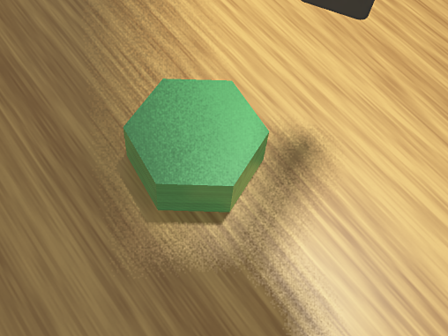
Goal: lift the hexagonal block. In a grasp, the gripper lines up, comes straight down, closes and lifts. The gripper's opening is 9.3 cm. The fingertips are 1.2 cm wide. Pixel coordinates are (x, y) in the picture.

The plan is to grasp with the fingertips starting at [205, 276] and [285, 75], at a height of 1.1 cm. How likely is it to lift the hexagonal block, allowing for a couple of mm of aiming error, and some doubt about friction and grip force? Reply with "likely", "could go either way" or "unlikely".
could go either way
